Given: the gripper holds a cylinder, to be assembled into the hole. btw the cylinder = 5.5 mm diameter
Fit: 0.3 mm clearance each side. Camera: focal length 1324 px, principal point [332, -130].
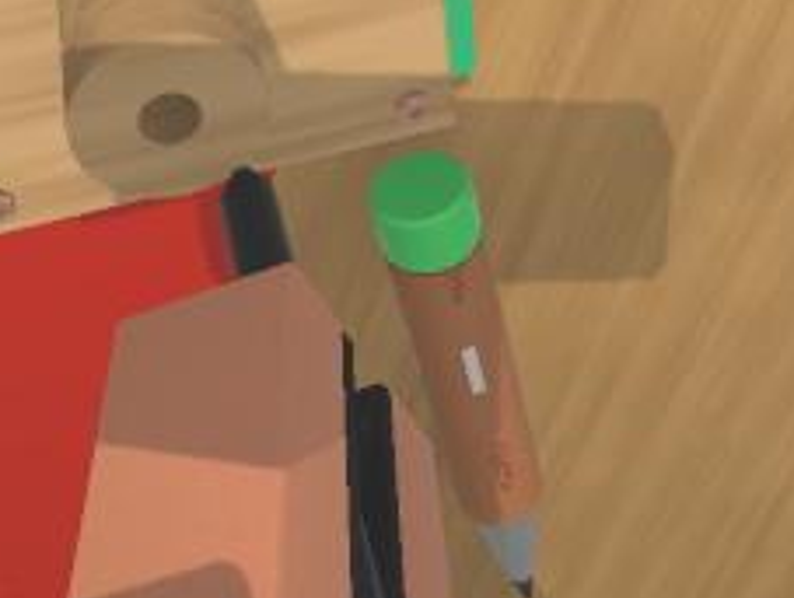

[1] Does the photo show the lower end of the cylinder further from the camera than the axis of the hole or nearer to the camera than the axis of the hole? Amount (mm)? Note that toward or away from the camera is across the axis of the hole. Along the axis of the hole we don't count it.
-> further, 8.7 mm
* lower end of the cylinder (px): [242, 175]
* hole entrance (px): [170, 118]
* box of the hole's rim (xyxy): [137, 92, 202, 144]
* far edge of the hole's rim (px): [175, 143]
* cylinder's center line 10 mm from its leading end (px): [259, 248]
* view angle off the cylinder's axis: 42°
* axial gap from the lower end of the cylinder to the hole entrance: 0.2 mm
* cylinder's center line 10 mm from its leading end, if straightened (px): [259, 248]
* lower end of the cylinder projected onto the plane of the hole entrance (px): [242, 174]
